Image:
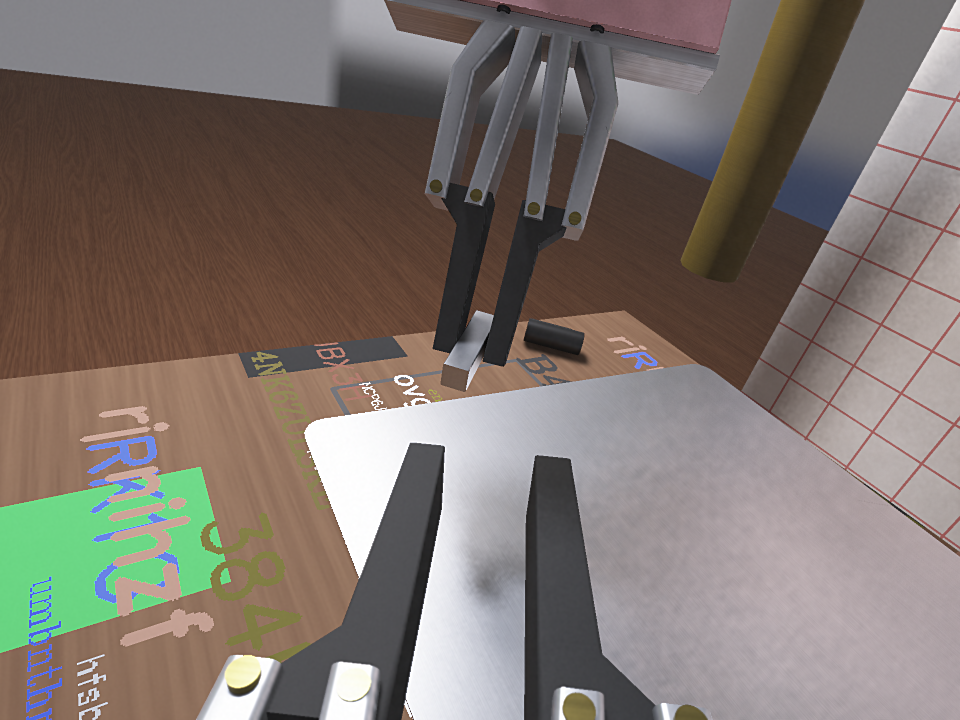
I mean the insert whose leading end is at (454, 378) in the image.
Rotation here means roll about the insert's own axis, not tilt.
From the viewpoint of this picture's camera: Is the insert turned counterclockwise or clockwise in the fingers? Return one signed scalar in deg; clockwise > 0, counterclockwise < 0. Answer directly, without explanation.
-0.2
